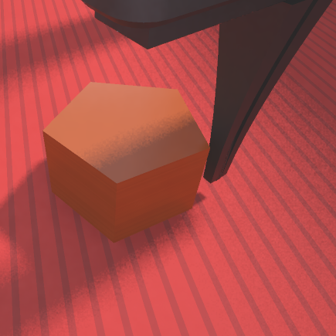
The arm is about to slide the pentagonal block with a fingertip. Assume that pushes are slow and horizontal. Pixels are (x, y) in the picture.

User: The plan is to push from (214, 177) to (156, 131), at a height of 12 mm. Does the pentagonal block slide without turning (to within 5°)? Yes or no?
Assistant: No
